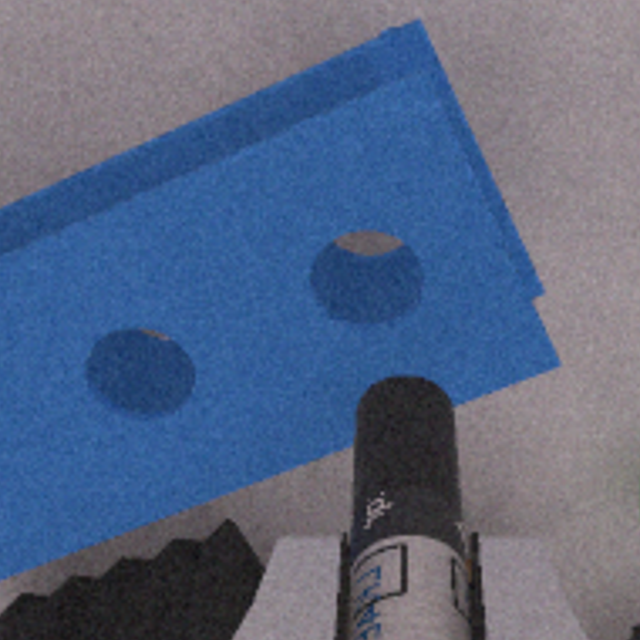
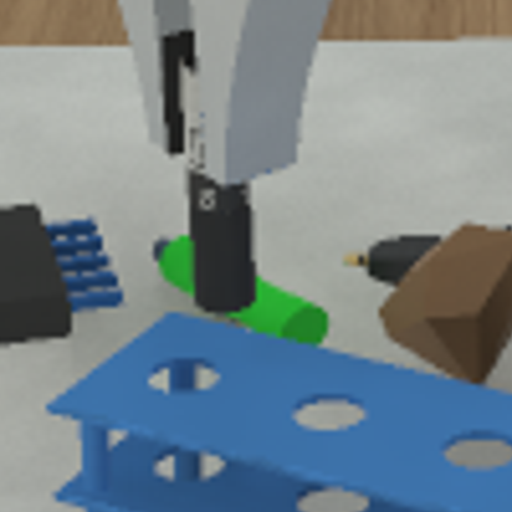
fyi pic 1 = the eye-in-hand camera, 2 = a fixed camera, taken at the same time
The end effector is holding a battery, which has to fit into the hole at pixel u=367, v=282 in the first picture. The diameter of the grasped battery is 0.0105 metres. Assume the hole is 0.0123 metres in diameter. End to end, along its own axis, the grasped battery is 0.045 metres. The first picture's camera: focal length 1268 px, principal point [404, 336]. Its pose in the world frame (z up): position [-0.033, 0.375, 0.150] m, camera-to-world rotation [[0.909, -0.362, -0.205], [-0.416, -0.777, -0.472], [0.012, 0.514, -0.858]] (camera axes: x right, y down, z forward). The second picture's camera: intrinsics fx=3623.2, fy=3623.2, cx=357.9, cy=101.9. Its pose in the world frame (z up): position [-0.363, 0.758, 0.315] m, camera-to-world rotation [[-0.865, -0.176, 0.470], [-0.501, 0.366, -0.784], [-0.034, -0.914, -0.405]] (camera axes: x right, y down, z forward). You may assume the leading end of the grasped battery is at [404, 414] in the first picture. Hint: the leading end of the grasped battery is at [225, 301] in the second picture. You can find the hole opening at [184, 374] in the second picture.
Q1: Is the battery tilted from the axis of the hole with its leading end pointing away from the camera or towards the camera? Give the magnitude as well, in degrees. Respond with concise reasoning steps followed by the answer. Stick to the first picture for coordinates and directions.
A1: If it were straight, the battery would be seen about 34° from end-on
It's seen about 34° from end-on
Its rear end leans 34 - 34 = 0°
Answer: 0 deg
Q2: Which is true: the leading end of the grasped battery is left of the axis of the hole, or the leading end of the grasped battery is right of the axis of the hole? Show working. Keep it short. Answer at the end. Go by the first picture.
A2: Leading end at [404, 414], hole at [367, 282]
Gap along the axis ≈ 8.5 mm
Pushed straight in, it lands at [403, 371]
Its miss has a component of 36.7 px right
Scale that way ≈ 9.14 px/mm
Offset = 36.7 / 9.14 = 4.0 mm
Answer: right
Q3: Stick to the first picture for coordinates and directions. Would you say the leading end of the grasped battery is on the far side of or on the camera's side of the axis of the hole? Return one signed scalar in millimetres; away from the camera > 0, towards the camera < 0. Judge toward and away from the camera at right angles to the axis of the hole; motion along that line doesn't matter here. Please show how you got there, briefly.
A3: The first picture: leading end at [404, 414], hole at [367, 282]
The second picture: leading end at [225, 301], hole at [184, 374]
Let g be the gap along the axis, d the offset away from the first picture's camera, and s the offset to the right in the first picture
s ≈ 4.0 mm
In the first picture it looks 13.9 mm out along the axis: 0.48 g + 0.88 d - 0.03 s = 13.9
In the second picture it looks 11.9 mm out along the axis: 0.88 g + 0.24 d + 0.4 s = 11.9
Solving: g = 8.6 mm, d = 11.2 mm
Answer: 11.2
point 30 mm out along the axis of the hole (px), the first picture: [362, 447]
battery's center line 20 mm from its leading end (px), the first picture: [407, 537]
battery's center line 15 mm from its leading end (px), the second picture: [221, 220]
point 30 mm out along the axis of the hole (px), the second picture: [174, 212]
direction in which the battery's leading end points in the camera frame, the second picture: [0.03, 0.91, 0.40]
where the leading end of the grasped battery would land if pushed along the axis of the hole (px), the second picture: [227, 346]
